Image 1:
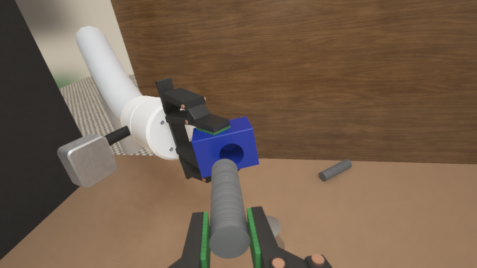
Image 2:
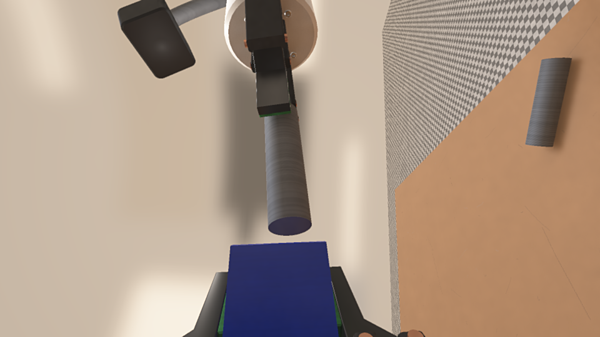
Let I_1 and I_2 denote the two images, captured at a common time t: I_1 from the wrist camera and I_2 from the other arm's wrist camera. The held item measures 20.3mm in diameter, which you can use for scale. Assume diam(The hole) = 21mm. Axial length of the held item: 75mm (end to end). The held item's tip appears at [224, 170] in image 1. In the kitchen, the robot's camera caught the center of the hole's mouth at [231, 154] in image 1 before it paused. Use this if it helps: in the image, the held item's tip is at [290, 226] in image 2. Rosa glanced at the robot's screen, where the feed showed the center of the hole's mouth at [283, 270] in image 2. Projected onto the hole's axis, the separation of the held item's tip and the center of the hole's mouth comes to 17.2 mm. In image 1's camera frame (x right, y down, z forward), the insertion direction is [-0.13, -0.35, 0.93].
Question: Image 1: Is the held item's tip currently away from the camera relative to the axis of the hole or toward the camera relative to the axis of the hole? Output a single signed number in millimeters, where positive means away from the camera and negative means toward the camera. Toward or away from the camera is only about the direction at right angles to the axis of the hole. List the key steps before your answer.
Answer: Image 1: tip at [224, 170], hole at [231, 154]
Image 2: tip at [290, 226], hole at [283, 270]
Let g be the gap along the axis, d the offset away from image 1's camera, and s the offset to the right in image 1
s ≈ -8.1 mm
In image 1 it looks 10.7 mm out along the axis: 0.45 g + 0.89 d + 0.04 s = 10.7
In image 2 it looks 18.9 mm out along the axis: 0.94 g + 0.01 d - 0.33 s = 18.9
Solving: g = 17.2 mm, d = 3.7 mm
Answer: 3.7
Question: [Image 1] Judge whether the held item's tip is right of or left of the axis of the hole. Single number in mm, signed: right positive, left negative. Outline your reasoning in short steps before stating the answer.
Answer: Tip at [224, 170], hole at [231, 154]
Gap along the axis ≈ 17.2 mm
Pushed straight in, it lands at [223, 160]
Its miss has a component of 9.5 px left
Scale that way ≈ 1.17 px/mm
Offset = 9.5 / 1.17 = 8.1 mm
Answer: -8.1
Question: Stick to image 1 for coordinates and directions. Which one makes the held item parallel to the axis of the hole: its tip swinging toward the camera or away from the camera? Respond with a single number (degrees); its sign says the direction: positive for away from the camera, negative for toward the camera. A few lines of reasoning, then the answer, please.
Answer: If it were straight, the held item would be seen about 30° from end-on
It's seen about 28° from end-on
Its rear end leans 30 - 28 = 2° toward the camera, so its tip points away from the camera
Answer: -2
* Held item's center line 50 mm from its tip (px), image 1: [227, 210]
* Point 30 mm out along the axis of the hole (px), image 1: [235, 172]
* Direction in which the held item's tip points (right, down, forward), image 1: [-0.09, -0.33, 0.94]
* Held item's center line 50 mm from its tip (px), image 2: [283, 144]
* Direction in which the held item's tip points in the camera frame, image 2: [0.09, 0.80, -0.59]
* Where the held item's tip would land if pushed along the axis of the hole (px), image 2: [291, 263]
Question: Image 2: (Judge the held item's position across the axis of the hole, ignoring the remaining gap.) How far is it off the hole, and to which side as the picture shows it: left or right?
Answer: 3.7 mm to the right
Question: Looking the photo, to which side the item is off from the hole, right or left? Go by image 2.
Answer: Right
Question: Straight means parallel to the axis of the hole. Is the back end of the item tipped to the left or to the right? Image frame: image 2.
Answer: left
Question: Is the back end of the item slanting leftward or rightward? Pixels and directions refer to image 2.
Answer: It slants leftward.
